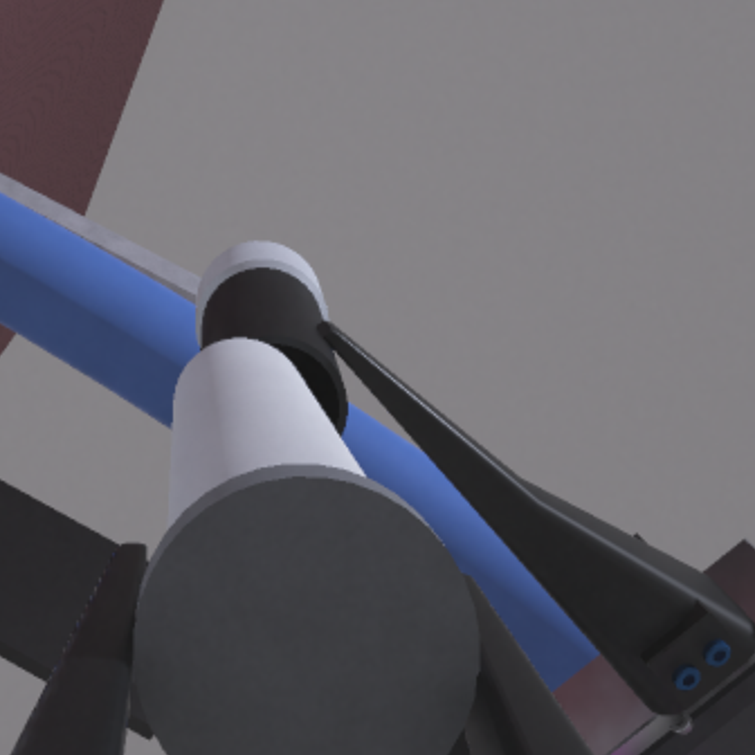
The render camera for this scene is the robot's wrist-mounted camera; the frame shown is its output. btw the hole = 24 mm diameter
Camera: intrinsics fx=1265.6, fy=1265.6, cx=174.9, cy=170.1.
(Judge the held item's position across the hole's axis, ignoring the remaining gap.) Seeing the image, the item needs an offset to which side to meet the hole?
The right
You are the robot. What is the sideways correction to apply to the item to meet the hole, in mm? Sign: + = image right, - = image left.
+6 mm
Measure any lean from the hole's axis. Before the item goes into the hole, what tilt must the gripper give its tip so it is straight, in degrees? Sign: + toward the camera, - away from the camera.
+9°
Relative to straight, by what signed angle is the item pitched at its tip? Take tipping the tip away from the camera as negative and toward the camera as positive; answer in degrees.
-9°
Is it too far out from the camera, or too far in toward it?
Too far in toward the camera, 3 mm.
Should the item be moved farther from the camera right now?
Yes
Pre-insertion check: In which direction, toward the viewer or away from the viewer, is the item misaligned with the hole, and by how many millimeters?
Toward the viewer, 3 mm
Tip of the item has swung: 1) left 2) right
1
